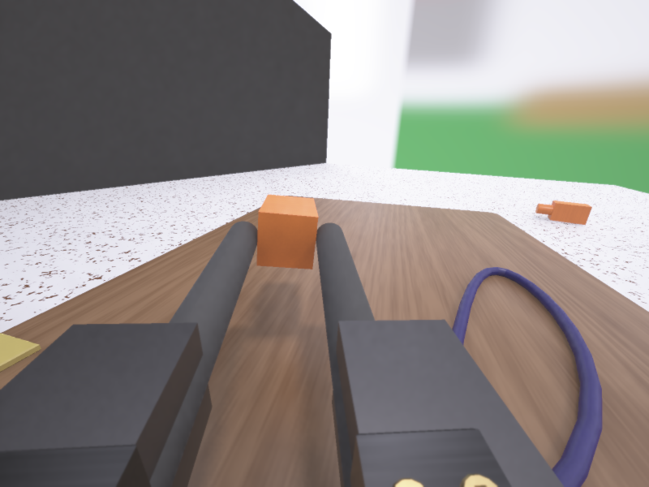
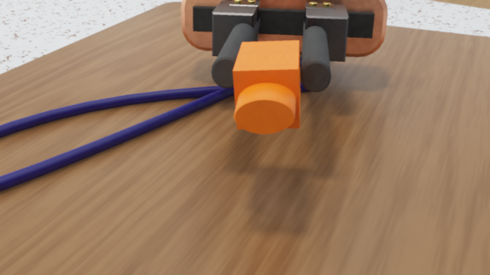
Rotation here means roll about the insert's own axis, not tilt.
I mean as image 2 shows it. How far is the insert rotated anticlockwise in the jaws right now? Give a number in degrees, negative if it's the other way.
4.2
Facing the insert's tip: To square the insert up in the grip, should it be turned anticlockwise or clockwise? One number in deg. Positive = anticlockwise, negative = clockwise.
-4.2
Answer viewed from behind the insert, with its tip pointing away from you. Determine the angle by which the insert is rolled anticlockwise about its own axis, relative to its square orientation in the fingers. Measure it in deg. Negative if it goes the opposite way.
-4.2
